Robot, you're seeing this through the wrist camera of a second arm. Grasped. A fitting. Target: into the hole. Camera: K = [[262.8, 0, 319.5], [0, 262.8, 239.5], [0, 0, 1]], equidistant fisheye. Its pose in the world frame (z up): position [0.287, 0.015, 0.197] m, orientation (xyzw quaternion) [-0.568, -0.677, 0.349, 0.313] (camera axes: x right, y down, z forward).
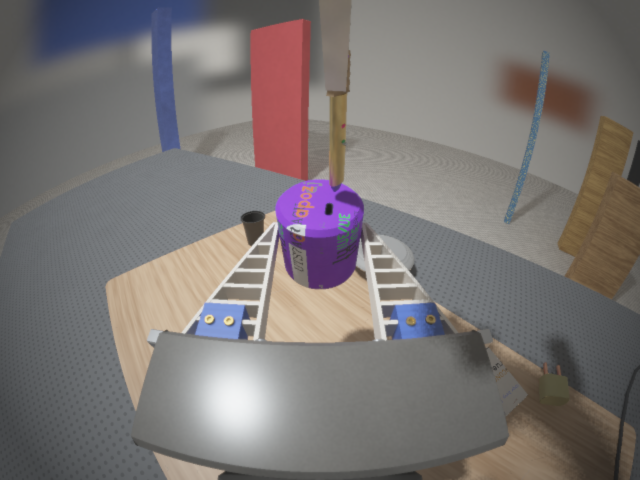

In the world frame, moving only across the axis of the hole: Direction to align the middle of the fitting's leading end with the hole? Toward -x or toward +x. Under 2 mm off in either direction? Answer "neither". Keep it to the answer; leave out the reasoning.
+x
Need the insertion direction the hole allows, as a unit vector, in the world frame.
[-0.22, 0.00, -0.98]
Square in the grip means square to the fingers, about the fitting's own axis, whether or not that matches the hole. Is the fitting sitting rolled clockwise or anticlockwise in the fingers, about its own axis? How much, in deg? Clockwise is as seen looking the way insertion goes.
30° clockwise
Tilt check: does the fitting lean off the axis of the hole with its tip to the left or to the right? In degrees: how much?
1° right
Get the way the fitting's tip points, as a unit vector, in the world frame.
[-0.21, 0.01, -0.98]
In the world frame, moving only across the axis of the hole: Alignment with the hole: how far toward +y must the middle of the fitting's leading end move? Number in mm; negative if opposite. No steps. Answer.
-2.0
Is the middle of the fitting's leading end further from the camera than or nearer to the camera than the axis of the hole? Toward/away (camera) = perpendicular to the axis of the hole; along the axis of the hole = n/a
further
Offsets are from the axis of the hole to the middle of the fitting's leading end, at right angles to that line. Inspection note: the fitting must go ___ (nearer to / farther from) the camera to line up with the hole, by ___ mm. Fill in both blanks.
Nearer to, 12.2 mm
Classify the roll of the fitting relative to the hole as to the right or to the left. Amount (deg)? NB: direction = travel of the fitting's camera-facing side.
30° left
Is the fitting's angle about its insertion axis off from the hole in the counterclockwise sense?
No.
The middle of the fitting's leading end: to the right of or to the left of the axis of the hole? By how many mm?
3.3 mm right
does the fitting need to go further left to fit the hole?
yes
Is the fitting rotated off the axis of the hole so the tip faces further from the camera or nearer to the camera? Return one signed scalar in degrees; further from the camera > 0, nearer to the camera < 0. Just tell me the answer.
-1
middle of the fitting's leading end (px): (336, 189)
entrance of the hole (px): (329, 208)
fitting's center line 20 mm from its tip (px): (337, 154)
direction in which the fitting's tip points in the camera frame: [0.02, 0.69, 0.72]
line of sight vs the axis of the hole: 50°
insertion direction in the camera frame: [0.01, 0.68, 0.73]
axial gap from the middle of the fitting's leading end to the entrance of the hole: 2.3 mm
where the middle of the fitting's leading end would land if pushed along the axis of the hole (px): (336, 193)
